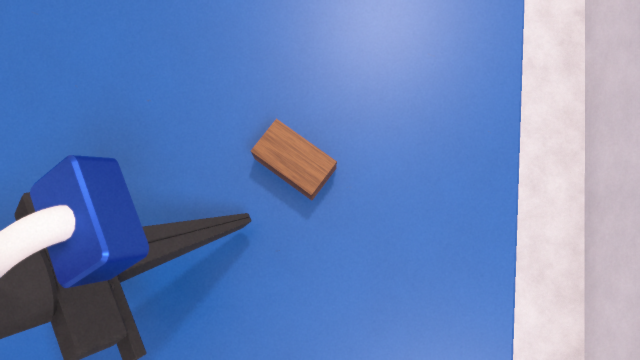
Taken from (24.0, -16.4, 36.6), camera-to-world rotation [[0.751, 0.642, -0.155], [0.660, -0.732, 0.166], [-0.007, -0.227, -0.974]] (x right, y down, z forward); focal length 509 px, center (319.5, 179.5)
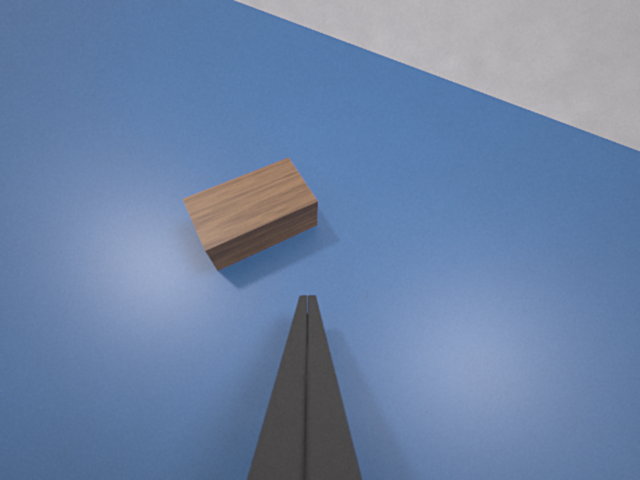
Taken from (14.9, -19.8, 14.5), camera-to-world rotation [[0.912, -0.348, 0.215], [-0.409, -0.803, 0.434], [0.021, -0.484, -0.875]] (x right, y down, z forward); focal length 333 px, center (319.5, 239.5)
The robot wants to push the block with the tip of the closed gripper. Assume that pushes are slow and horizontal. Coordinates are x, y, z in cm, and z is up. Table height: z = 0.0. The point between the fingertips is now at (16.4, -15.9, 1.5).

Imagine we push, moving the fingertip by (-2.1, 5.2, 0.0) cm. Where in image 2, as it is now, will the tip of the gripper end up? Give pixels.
(220, 224)

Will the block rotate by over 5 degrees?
Yes.

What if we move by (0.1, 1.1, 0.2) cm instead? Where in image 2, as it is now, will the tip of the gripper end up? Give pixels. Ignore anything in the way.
(298, 280)

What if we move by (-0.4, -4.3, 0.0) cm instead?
(346, 421)

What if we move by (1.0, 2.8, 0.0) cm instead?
(303, 243)
